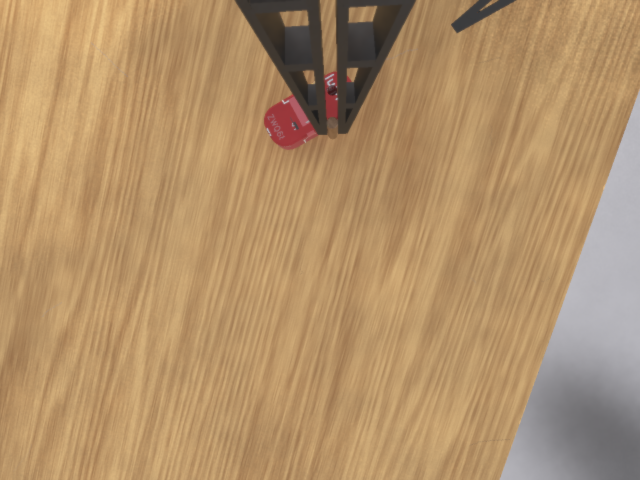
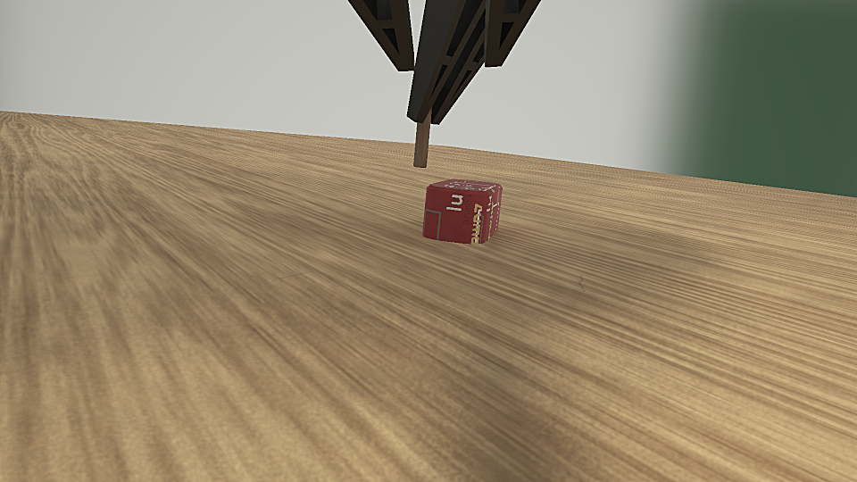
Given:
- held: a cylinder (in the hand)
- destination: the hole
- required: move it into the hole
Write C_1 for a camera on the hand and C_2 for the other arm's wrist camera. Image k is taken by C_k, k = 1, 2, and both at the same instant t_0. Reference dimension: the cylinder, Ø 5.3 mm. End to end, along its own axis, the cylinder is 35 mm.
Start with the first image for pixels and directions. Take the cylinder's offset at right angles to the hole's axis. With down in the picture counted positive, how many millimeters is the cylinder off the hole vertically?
24 mm
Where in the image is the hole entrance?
(332, 90)
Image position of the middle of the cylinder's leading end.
(332, 134)
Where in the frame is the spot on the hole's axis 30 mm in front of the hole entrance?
(331, 73)
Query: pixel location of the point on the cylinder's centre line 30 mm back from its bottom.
(332, 124)
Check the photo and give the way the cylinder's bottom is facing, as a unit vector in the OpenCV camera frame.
[0.04, -0.11, 0.99]
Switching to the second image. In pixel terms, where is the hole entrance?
(467, 187)
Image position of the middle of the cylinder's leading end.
(419, 167)
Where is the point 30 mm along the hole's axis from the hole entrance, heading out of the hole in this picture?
(475, 105)
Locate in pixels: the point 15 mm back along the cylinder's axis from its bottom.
(423, 128)
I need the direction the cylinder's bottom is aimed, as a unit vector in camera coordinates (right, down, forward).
[-0.09, 0.98, 0.17]
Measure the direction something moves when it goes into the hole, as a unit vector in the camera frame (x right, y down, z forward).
[-0.09, 0.98, 0.17]
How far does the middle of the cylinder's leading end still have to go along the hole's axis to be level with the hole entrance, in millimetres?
5 mm
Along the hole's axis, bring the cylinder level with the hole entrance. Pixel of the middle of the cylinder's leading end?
(418, 179)
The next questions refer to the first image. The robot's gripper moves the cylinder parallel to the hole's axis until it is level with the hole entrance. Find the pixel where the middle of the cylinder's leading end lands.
(332, 135)
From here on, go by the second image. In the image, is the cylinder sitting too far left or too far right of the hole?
Left
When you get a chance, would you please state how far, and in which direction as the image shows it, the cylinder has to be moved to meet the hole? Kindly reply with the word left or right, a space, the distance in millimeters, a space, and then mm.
right 19 mm
